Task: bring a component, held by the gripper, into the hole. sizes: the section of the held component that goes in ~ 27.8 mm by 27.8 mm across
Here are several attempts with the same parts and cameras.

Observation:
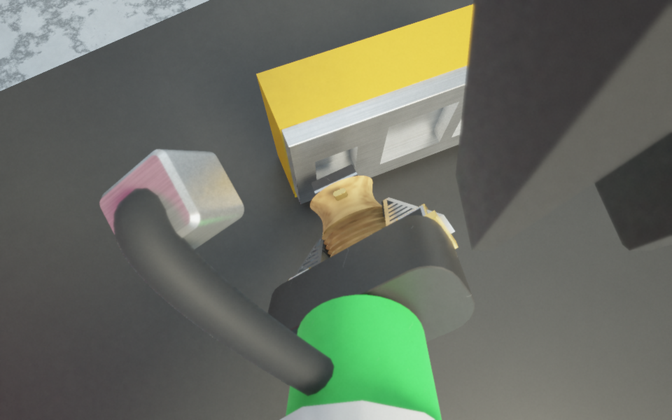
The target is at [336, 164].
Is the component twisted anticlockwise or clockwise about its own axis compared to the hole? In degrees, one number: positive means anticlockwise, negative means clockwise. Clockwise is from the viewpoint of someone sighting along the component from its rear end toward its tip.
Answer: 11.8

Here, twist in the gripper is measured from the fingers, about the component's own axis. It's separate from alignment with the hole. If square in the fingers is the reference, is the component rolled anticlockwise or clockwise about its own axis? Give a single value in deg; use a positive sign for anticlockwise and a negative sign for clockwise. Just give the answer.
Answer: -17.6
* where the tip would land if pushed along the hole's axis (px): [329, 167]
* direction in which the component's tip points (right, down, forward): [-0.37, -0.86, 0.36]

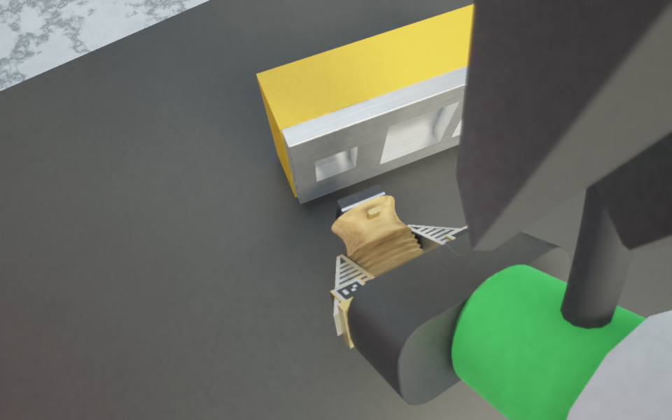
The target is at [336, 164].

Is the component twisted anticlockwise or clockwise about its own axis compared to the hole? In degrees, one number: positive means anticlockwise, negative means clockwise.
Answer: -3.3

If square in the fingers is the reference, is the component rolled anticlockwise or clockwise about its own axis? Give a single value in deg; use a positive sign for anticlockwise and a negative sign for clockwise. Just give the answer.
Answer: 10.6

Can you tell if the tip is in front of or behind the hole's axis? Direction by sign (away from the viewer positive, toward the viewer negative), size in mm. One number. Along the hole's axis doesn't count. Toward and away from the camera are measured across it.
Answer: -3
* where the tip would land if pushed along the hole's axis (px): [337, 161]
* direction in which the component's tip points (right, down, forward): [-0.42, -0.84, 0.35]

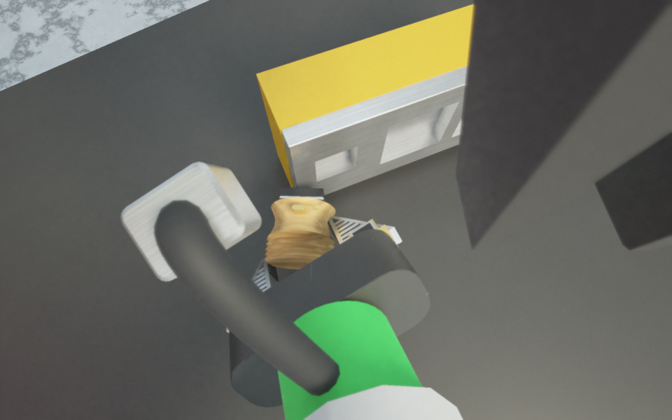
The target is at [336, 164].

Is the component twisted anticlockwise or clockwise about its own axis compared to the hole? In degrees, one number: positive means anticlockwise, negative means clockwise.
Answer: 1.5

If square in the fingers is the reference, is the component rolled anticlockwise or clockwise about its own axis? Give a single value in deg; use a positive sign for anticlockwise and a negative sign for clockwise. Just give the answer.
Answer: -14.7

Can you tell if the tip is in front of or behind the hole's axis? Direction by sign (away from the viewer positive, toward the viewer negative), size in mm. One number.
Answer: 12
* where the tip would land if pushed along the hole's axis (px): [301, 188]
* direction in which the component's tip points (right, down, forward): [0.04, -0.92, 0.39]

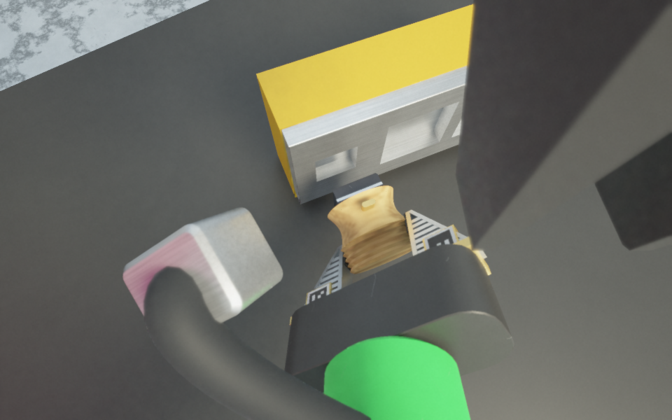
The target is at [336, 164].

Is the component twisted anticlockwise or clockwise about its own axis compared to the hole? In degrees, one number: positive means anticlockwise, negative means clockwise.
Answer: 2.5

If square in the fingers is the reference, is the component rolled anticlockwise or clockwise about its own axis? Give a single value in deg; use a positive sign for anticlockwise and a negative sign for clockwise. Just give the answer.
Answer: -28.0

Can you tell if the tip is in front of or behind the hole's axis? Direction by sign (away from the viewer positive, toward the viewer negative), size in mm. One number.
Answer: -10
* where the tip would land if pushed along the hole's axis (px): [338, 156]
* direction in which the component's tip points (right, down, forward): [-0.38, -0.88, 0.28]

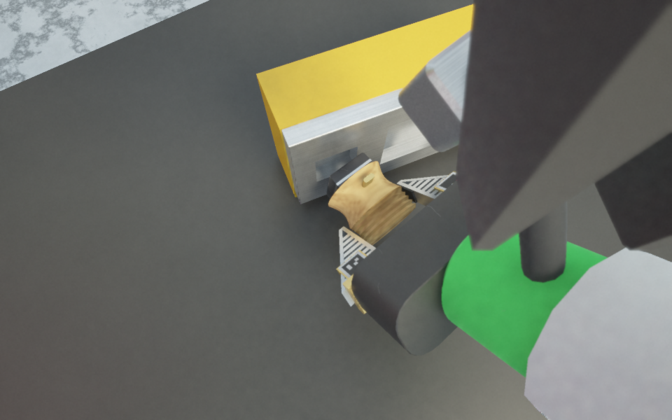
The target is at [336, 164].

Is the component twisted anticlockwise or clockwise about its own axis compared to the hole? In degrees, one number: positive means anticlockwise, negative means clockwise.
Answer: -4.5

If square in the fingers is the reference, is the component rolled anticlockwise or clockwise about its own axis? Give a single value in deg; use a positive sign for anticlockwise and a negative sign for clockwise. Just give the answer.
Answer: -4.5

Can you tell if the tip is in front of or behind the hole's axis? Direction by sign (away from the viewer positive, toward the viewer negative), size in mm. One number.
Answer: 1
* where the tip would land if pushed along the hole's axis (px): [339, 164]
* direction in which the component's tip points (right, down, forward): [-0.64, -0.74, 0.20]

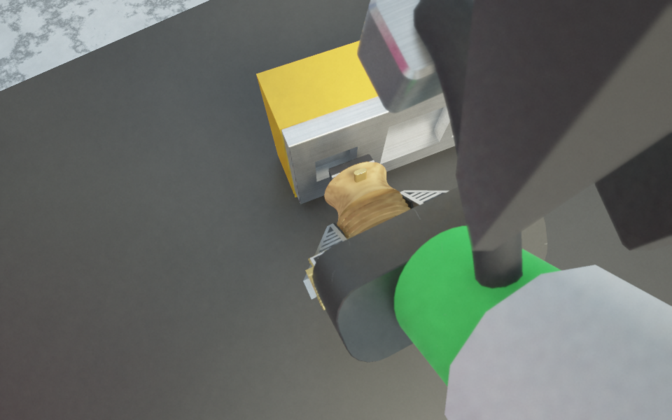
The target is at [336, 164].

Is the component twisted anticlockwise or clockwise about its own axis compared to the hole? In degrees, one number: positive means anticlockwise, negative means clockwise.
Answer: 0.0

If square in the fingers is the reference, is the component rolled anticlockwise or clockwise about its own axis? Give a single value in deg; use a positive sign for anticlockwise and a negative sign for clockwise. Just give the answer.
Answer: -0.7

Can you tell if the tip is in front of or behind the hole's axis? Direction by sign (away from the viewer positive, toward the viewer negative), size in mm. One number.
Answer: 1
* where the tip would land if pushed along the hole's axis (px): [343, 162]
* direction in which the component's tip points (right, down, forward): [-0.38, -0.76, 0.52]

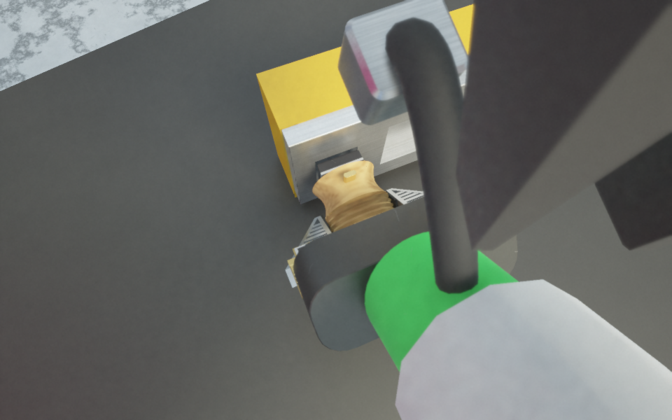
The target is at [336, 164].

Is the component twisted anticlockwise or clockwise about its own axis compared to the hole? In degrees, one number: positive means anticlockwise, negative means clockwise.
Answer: 0.0

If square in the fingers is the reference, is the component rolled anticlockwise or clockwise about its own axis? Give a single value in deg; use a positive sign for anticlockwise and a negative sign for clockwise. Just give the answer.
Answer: 0.0

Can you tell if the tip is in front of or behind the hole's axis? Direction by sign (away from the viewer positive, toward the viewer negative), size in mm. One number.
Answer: 0
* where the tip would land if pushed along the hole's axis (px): [336, 164]
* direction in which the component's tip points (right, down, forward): [-0.38, -0.86, 0.32]

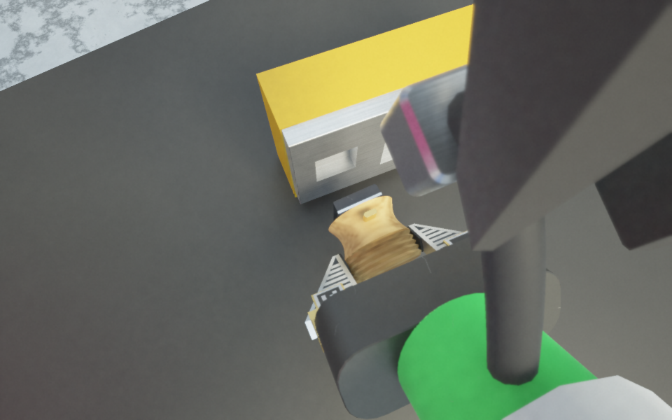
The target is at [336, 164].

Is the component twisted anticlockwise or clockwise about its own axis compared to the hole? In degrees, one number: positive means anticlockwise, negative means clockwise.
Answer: 0.0

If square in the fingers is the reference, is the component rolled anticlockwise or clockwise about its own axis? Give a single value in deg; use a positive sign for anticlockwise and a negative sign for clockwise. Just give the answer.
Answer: 0.0

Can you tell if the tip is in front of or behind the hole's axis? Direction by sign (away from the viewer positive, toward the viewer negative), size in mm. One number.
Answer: -7
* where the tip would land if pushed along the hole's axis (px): [334, 160]
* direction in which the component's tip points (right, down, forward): [-0.43, -0.84, 0.32]
